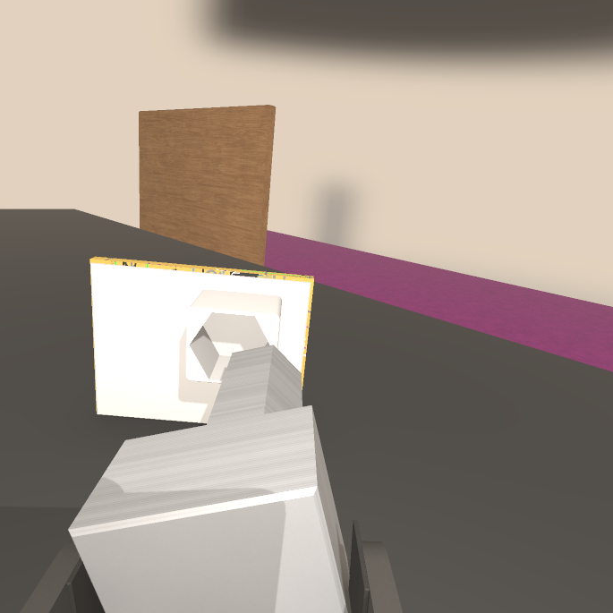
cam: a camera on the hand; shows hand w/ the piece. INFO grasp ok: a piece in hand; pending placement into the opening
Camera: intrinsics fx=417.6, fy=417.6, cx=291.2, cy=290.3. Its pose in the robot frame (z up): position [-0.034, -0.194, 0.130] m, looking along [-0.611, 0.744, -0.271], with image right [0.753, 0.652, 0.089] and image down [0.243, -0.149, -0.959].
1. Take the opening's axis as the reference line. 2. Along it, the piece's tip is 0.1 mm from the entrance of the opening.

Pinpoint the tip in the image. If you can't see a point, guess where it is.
[261, 379]
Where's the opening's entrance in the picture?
[231, 348]
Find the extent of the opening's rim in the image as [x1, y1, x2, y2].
[191, 312, 271, 382]
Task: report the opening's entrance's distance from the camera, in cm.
17.8 cm
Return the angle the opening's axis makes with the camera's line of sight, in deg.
25 deg
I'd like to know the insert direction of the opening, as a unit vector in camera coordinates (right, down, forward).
[0.01, -0.27, 0.96]
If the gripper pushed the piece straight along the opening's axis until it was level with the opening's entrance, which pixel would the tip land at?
[261, 379]
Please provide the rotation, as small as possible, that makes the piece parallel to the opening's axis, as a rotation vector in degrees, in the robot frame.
[0, 0, 0]
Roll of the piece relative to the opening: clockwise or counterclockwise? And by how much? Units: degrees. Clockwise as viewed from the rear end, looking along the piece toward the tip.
counterclockwise, 17 deg
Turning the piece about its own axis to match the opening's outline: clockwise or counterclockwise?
clockwise
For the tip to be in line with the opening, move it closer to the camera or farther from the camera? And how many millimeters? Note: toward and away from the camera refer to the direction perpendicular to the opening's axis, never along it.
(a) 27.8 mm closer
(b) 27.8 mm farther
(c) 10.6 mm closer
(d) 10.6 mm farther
c
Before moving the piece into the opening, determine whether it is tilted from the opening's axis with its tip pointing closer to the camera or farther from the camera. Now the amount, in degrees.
0 deg
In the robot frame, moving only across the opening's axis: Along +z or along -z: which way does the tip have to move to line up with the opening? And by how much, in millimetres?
+z, 13.1 mm
